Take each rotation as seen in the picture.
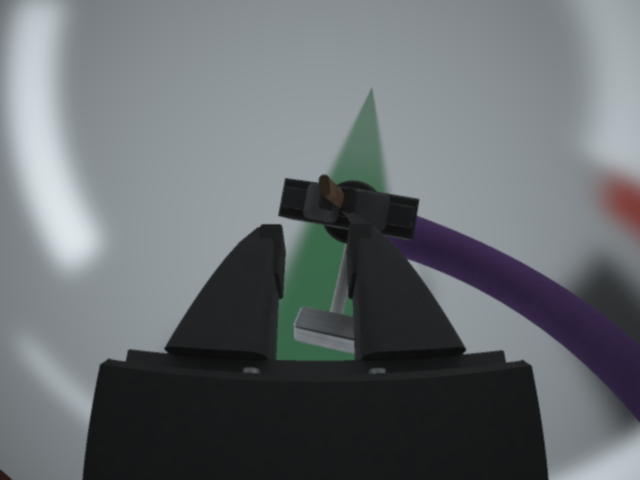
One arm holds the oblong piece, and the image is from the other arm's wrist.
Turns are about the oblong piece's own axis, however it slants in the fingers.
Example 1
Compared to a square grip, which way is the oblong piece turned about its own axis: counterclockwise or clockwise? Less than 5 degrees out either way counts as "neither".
Counterclockwise
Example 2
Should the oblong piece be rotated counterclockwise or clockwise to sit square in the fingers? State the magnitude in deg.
15 degrees clockwise
